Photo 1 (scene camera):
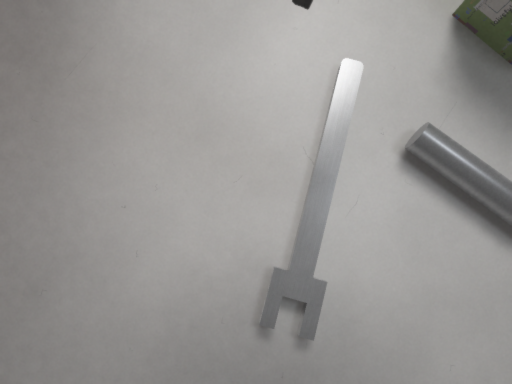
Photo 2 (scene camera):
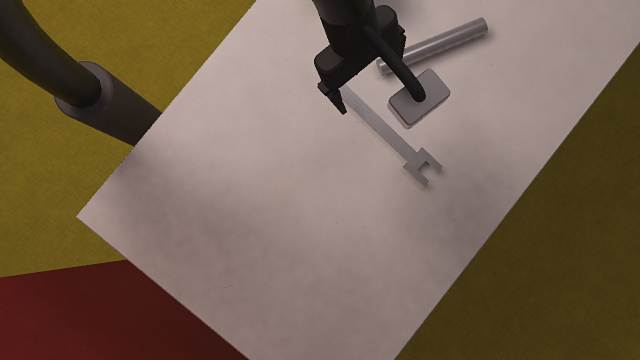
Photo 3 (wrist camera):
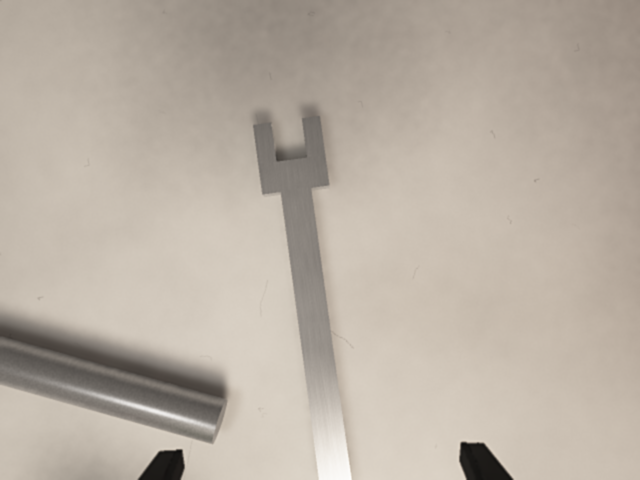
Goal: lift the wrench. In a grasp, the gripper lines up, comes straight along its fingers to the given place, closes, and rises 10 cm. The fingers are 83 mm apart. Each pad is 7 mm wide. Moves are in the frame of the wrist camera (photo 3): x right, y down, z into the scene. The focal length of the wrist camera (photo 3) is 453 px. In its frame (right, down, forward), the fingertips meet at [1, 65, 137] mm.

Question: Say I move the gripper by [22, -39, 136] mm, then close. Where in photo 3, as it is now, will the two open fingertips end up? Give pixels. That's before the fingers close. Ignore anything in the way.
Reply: [287, 284] and [425, 281]

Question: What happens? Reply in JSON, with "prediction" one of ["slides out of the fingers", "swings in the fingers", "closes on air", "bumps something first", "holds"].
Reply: {"prediction": "holds"}

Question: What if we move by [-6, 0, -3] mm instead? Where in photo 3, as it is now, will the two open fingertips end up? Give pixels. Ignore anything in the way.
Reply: [160, 462] and [441, 455]

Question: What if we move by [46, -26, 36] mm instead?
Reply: [333, 343] and [551, 337]

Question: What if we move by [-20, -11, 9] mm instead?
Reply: [130, 409] and [389, 403]

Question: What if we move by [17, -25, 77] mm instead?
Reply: [269, 325] and [444, 321]

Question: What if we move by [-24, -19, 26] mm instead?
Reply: [138, 370] and [369, 364]

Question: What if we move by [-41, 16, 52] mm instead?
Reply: [124, 437] and [323, 432]

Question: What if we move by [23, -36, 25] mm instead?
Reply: [269, 321] and [500, 316]
